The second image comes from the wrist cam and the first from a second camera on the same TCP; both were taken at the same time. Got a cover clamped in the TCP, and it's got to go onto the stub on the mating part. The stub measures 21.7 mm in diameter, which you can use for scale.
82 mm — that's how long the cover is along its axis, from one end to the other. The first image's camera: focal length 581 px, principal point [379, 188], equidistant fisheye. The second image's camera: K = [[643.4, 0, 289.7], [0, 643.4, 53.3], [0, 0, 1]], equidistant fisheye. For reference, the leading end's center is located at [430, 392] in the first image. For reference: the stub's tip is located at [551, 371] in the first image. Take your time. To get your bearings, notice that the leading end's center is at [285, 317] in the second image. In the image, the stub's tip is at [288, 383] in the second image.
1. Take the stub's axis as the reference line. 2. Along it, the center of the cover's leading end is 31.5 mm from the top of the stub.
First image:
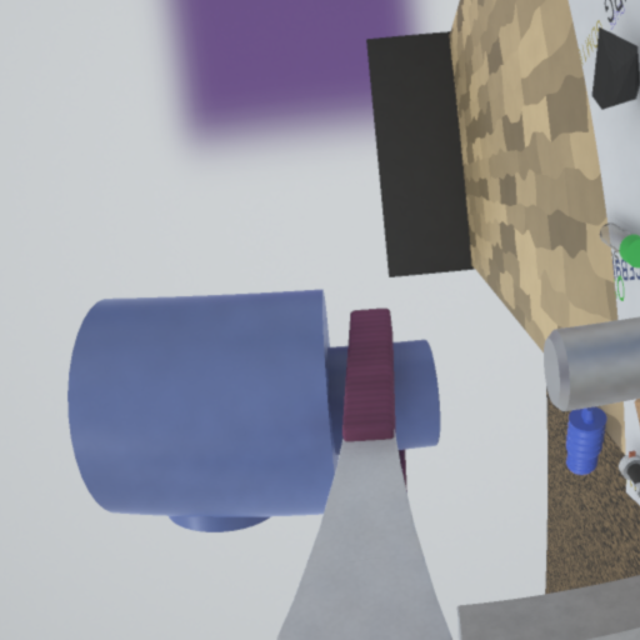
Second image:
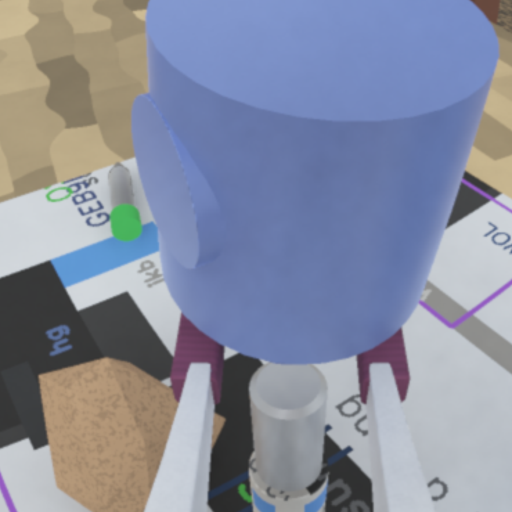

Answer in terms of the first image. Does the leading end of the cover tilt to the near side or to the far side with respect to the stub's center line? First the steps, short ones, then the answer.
If it were straight, the cover would be seen about 89° from end-on
It's seen about 82° from end-on
Its tail end leans 89 - 82 = 7° to the near side, so its leading end points to the far side
So: Far side
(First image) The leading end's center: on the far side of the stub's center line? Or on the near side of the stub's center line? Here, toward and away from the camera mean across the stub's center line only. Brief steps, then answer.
The first image: leading end at [430, 392], stub at [551, 371]
The second image: leading end at [285, 317], stub at [288, 383]
Let g be the gap along the axis, d the offset away from the first image's camera, and s the offset downward in the first image
s ≈ 1.8 mm
In the first image it looks 30.5 mm out along the axis: 0.98 g + 0.22 d = 30.5
In the second image it looks -0.6 mm across the axis (right is positive): -0.71 d - 0.7 s = -0.6
Solving: g = 31.3 mm, d = -0.9 mm
So: Near side
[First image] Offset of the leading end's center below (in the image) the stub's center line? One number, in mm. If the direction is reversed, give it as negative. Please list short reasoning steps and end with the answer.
Leading end at [430, 392], stub at [551, 371]
Gap along the axis ≈ 31.5 mm
Pushed straight on, it lands at [553, 378]
Its miss has a component of 7.1 px toward the bottom of the picture
Scale that way ≈ 3.83 px/mm
Offset = 7.1 / 3.83 = 1.9 mm
So: 1.9
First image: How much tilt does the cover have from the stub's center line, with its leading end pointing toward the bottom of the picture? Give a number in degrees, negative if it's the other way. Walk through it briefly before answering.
Leading end at [430, 392]
50 mm back along its center line: [232, 405]
If it were straight, that would be at [238, 402]
The difference has a component of 2.7 px toward the bottom of the picture
At about 3.82 px/mm, that's 2.7 / 3.82 = 0.7 mm
Its tail end leans asin(0.7 / 50) = 1° that way, so its leading end points toward the top of the picture
So: -1
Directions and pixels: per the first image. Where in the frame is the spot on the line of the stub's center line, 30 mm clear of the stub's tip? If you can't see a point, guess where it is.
[435, 384]
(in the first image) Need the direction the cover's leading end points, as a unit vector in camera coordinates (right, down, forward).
[0.99, -0.06, 0.08]
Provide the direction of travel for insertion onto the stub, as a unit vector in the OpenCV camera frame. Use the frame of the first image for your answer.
[0.99, -0.09, -0.04]
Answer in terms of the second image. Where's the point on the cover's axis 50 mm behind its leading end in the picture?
[306, 163]
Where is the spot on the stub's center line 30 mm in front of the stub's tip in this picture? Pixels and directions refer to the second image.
[288, 315]
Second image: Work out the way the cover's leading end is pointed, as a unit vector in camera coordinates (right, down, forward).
[-0.08, 0.85, 0.52]
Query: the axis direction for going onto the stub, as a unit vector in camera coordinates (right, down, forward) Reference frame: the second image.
[0.00, 0.90, 0.43]
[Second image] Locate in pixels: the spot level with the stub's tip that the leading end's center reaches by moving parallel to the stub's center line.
[286, 389]
